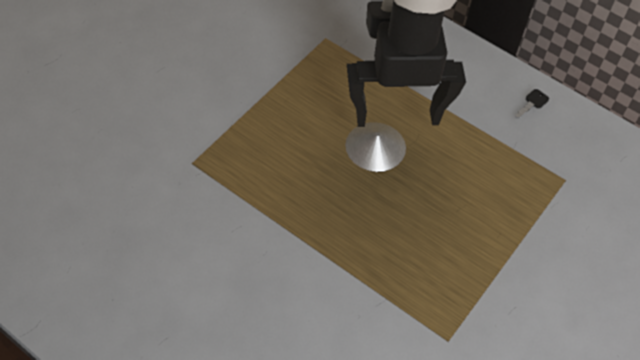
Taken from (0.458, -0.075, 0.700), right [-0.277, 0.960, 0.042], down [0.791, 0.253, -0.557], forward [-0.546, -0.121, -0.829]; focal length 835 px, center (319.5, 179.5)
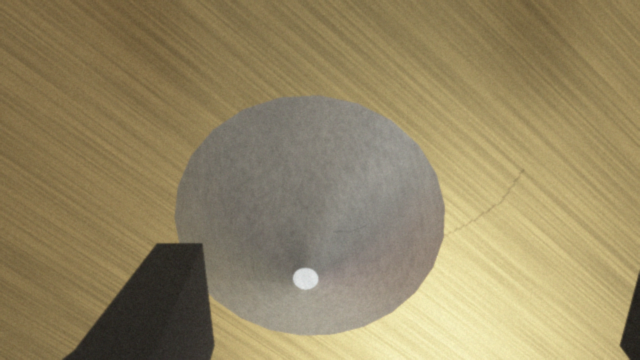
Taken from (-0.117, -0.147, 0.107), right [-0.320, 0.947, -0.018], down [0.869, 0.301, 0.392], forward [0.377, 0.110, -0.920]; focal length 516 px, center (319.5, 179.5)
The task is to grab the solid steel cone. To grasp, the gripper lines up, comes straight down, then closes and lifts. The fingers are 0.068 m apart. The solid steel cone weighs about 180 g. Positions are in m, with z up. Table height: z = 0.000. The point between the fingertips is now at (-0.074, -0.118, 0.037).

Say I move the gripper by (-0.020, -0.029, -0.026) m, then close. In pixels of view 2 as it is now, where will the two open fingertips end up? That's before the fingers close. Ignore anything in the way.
(115, 86) and (479, 82)

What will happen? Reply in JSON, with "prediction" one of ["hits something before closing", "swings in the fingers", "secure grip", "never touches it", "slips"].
{"prediction": "never touches it"}
